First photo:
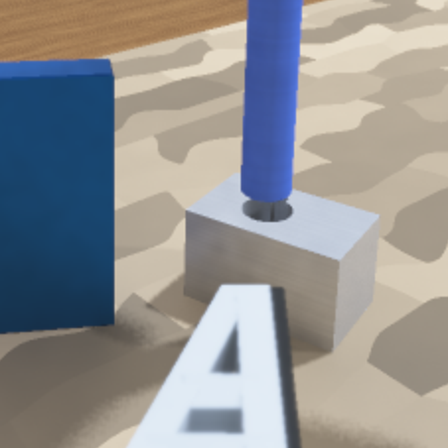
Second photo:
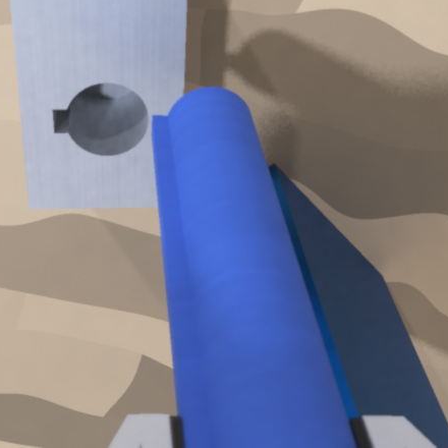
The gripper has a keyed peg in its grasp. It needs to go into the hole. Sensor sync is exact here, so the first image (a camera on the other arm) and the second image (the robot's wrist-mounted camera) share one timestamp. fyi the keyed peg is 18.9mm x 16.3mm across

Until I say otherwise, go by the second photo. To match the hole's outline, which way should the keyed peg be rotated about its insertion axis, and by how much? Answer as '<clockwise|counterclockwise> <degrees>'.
counterclockwise 2

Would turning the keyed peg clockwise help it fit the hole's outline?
No.

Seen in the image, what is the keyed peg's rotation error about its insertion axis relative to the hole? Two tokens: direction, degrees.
clockwise 2

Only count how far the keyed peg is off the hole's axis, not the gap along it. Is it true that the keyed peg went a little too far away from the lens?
No

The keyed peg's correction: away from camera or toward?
Away from the camera.

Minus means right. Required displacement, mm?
20.2 mm

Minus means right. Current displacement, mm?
-20.2 mm
